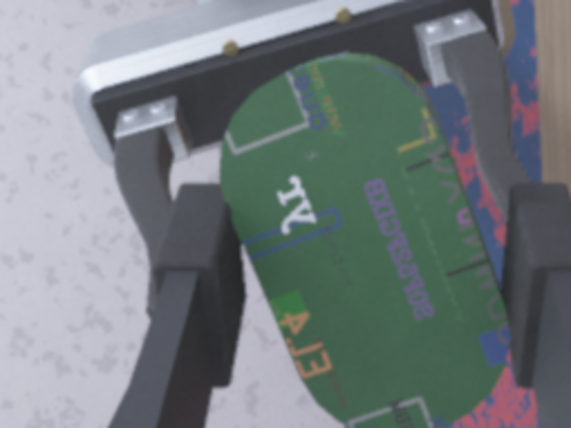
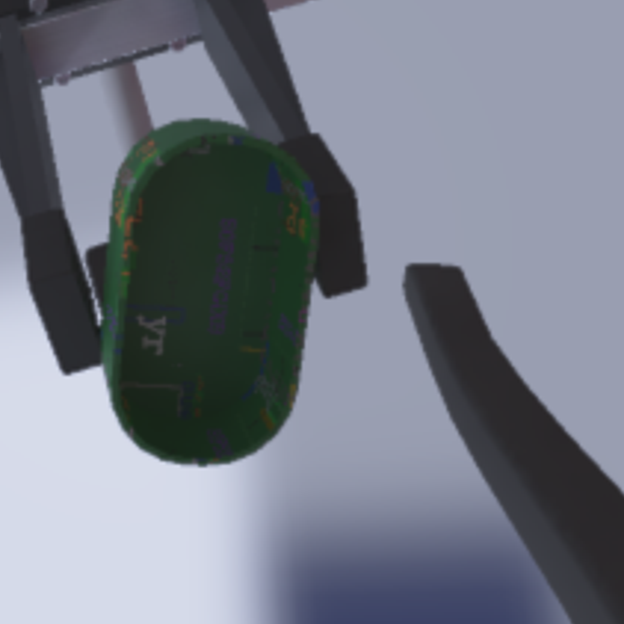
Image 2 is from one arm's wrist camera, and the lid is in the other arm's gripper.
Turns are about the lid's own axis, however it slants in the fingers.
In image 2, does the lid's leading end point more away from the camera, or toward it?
toward
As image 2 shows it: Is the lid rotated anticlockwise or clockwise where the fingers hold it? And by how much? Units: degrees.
21 deg clockwise
